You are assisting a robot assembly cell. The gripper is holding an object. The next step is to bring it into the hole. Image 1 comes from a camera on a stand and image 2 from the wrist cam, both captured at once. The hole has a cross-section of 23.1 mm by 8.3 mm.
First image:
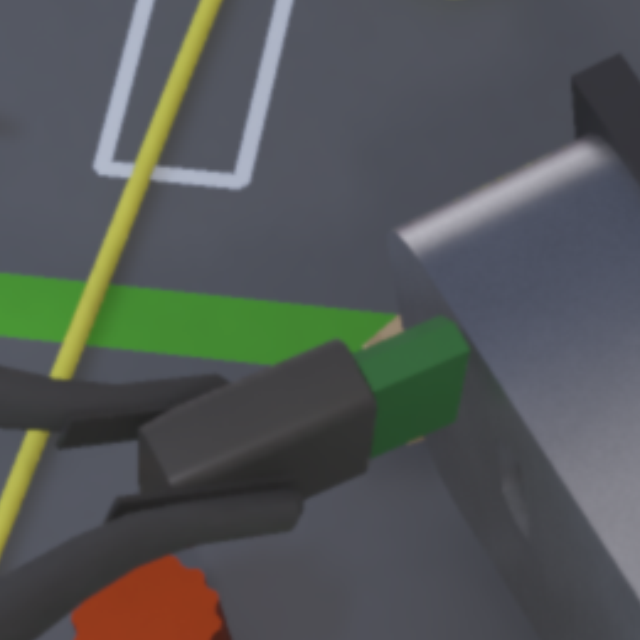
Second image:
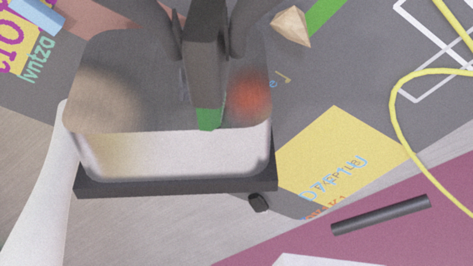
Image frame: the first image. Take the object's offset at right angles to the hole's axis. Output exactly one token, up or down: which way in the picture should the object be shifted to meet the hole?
down
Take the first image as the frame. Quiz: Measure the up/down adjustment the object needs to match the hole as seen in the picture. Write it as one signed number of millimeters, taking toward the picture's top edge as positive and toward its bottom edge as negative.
-19.7 mm
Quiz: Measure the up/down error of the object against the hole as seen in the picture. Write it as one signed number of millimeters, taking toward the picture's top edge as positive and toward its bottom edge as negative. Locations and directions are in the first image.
+19.7 mm
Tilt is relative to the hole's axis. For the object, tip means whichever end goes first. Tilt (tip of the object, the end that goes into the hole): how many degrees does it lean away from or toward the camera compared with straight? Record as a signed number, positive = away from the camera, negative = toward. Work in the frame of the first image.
5°
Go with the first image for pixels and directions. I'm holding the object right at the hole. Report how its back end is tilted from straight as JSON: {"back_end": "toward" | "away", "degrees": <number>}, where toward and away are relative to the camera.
{"back_end": "toward", "degrees": 5}
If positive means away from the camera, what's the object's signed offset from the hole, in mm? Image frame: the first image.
-11.4 mm
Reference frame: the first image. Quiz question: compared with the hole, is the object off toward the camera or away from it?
Toward it
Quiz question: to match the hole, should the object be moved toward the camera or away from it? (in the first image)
Away from it
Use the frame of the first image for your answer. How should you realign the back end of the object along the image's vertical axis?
Tilt it down
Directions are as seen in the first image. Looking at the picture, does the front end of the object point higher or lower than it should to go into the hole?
lower
